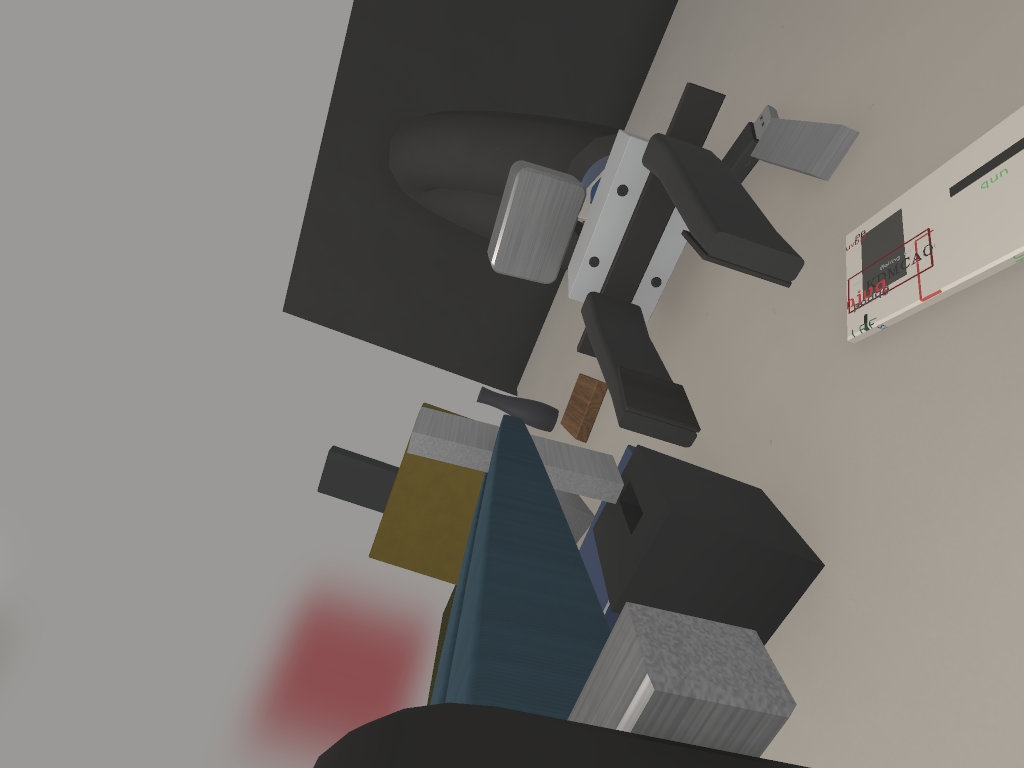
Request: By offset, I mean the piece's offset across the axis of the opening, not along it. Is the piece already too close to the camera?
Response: No
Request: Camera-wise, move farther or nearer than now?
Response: Nearer
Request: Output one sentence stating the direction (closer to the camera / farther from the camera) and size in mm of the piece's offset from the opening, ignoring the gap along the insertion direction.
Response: The piece is 12.1 mm farther from the camera.
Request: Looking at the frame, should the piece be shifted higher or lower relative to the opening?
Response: Lower
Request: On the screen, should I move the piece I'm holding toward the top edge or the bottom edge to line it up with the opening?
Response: bottom
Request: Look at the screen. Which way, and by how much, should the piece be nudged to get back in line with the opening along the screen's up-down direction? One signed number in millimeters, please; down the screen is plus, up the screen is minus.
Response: +5.6 mm
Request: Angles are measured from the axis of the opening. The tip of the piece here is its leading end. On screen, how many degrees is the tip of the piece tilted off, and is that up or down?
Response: 5°, up
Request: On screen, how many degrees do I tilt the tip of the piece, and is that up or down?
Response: 5°, down
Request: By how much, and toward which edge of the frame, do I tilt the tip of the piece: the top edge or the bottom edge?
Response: 5° toward the bottom edge
